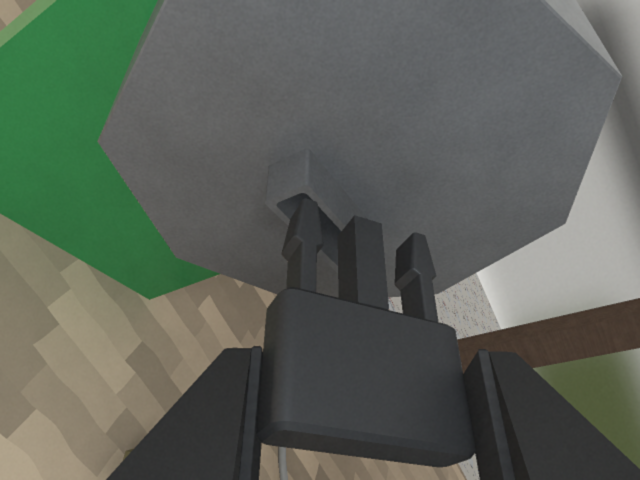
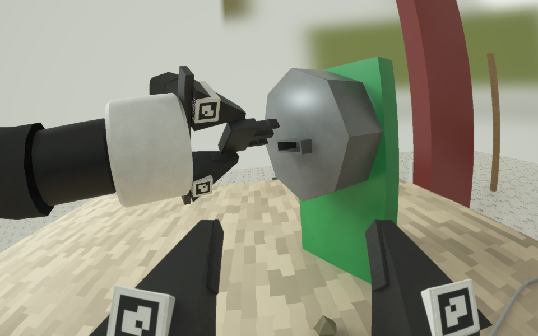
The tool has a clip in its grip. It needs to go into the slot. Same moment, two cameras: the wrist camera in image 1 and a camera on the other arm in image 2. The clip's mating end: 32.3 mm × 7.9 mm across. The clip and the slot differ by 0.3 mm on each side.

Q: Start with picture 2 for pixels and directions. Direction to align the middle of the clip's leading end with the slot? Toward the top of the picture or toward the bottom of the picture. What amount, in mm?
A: down, 14.8 mm

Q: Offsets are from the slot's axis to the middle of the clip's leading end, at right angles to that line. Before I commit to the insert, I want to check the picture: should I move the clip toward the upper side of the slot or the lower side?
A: Move it toward the lower side in the picture.

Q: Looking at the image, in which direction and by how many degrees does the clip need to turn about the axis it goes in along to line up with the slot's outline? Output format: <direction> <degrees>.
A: clockwise 34

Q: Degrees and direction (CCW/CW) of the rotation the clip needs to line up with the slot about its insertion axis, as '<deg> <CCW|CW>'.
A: 34 CW

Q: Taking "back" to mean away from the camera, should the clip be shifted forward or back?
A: forward

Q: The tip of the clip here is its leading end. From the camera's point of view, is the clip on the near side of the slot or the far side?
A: The far side.

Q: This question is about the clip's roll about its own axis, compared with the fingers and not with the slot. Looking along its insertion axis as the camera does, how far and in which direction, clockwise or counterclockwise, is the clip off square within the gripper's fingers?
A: It's 24° clockwise off square in the fingers.

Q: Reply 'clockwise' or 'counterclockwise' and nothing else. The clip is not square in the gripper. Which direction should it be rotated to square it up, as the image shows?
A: counterclockwise

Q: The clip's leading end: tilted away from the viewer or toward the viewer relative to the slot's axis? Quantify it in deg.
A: 0°

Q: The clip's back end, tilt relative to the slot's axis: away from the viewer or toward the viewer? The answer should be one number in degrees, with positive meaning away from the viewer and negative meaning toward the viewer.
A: 0

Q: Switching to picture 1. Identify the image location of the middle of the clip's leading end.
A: x=359, y=228

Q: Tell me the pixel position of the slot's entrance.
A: x=325, y=235

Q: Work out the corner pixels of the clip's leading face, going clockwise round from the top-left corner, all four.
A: x=303, y=197, x=426, y=235, x=407, y=254, x=289, y=220

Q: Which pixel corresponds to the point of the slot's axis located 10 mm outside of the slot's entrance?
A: x=325, y=268

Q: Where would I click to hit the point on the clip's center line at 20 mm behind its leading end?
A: x=363, y=310

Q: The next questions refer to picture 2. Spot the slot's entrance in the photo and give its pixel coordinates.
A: x=288, y=146

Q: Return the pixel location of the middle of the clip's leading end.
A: x=271, y=132

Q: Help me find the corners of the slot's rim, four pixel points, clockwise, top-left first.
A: x=277, y=141, x=299, y=142, x=300, y=152, x=278, y=150

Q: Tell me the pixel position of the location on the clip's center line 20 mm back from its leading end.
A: x=251, y=134

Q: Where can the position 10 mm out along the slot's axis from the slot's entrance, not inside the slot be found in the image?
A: x=278, y=148

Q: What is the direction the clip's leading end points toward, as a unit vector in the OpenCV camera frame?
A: [0.85, -0.17, 0.51]

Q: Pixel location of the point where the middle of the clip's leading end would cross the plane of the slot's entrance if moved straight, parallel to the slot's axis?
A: x=280, y=131

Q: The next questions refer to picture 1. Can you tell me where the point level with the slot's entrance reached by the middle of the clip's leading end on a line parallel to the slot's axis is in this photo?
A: x=357, y=194
